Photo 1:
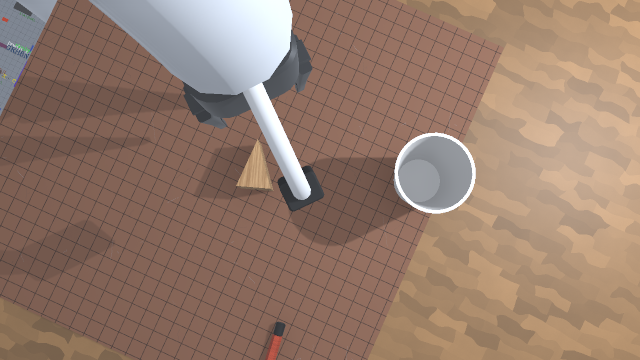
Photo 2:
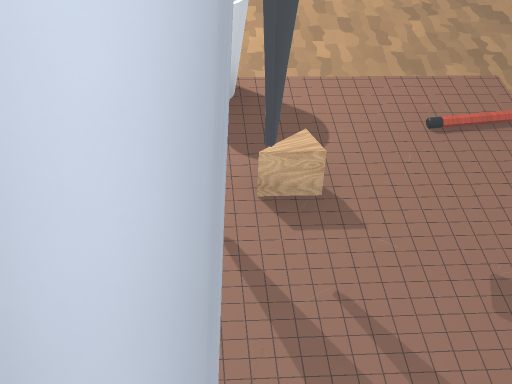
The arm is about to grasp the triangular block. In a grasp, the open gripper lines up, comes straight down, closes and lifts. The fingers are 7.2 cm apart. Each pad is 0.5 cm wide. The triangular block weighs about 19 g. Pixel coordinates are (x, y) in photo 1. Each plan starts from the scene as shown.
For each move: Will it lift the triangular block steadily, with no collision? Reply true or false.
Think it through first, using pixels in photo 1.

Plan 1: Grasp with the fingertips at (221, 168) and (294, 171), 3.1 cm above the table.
Way in: clear.
The fingers overlap it by 0.9 cm from their tips.
Width at the pads: 2.1 cm
Once gripped, the pads press on it about 20° from head-on.
Weight: about 19 g
Center of mass: (256, 172), 0.3 cm horizontally from the middle of where it's gripped
The pads can hold that.
Answer: true

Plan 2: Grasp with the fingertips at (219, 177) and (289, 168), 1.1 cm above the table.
Way in: clear.
The fingers overlap it by 3.0 cm from their tips.
Width at the pads: 2.3 cm
Once gripped, the pads press on it about 20° from head-on.
Weight: about 19 g
Center of mass: (256, 172), 0.1 cm horizontally from the middle of where it's gripped
The pads can hold that.
Answer: true

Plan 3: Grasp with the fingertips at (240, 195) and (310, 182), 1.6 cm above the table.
Way in: clear.
The fingers overlap it by 2.4 cm from their tips.
They only catch its edge, so the first finger pushes it aside.
Answer: false

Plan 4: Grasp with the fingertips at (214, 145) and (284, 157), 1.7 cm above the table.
Way in: clear.
The fingers overlap it by 2.3 cm from their tips.
Width at the pads: 0.8 cm
Once gripped, the pads press on it about 20° from head-on.
Weight: about 19 g
Center of mass: (256, 172), 2.0 cm horizontally from the middle of where it's gripped
The pads can hold that.
Answer: true

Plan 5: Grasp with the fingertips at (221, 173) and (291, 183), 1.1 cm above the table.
Way in: clear.
The fingers overlap it by 3.0 cm from their tips.
Width at the pads: 2.6 cm
Once gripped, the pads press on it about 20° from head-on.
Weight: about 19 g
Center of mass: (256, 172), 0.5 cm horizontally from the middle of where it's gripped
The pads can hold that.
Answer: true

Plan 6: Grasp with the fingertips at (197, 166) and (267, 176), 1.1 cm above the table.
Way in: a finger hits the triangular block at (265, 172).
Answer: false
